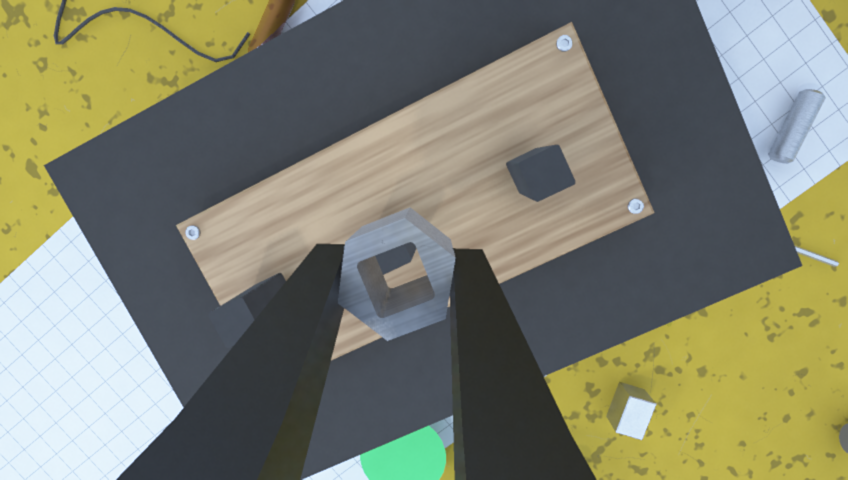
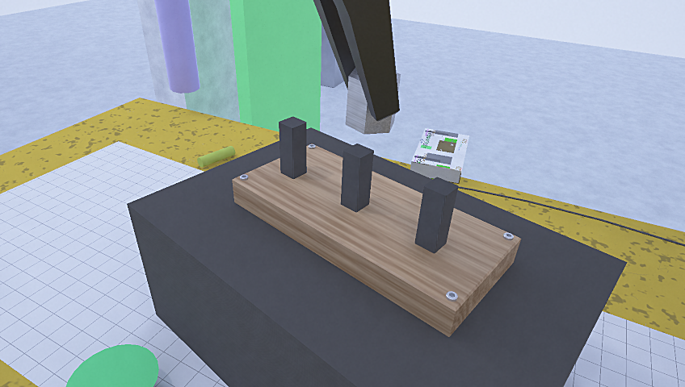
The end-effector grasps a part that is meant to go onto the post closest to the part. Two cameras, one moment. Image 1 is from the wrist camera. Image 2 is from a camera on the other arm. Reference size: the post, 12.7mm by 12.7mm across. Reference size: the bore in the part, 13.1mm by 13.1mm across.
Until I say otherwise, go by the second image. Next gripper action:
Swing the part's back end 2.1 degrees away from the camera, pivoting on its leading end. Roll it 4.5 degrees counterclockwise, as seen from its back end. Move the part 5 mm left and 6 mm away from the camera. Then push it straight on.
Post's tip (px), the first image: (384, 251)
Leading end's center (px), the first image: (403, 257)
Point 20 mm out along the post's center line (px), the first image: (373, 264)
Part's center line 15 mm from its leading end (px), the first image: (399, 269)
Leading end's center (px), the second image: (370, 123)
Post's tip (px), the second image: (358, 150)
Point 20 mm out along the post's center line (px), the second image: (360, 116)
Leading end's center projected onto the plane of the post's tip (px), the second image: (367, 156)
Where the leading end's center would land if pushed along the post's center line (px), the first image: (409, 245)
